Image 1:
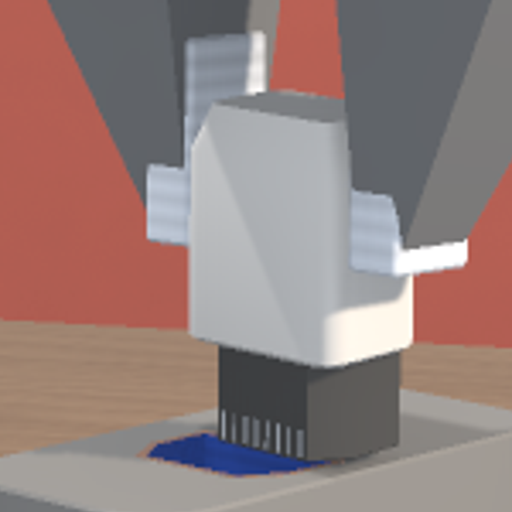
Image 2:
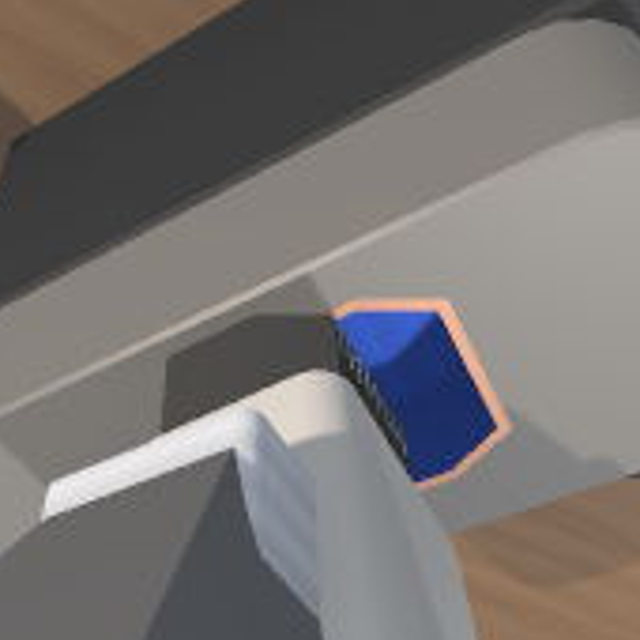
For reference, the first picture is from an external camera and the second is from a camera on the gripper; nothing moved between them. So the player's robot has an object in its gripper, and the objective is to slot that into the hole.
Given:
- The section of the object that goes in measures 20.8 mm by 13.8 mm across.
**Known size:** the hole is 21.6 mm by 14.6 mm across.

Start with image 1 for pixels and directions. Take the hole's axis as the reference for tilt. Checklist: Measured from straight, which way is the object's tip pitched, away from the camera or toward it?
The tip is pitched 2° away from the camera.

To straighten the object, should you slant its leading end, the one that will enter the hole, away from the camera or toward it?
toward

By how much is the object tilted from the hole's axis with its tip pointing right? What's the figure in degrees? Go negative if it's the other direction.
0

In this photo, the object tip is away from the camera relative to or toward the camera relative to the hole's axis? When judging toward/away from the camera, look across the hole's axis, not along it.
Away

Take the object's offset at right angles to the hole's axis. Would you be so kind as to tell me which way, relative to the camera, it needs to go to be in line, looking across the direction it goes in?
Toward the camera

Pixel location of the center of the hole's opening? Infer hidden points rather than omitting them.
[230, 456]

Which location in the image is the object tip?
[298, 441]

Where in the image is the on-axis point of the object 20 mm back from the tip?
[300, 283]

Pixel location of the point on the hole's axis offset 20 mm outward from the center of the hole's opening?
[232, 296]

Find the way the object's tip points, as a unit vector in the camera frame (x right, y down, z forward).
[-0.01, 0.99, 0.13]

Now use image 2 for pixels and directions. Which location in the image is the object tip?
[297, 405]

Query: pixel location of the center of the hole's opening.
[391, 403]

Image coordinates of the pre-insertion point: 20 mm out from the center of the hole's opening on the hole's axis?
[420, 582]

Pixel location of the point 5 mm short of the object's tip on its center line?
[300, 443]

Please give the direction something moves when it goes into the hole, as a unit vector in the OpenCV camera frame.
[0.02, -0.70, 0.71]

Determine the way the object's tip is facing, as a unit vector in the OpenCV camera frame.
[0.01, -0.68, 0.74]

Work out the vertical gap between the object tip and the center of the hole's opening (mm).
2

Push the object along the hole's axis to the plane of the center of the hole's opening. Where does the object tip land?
[297, 394]

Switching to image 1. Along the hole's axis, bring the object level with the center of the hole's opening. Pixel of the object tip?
[298, 454]
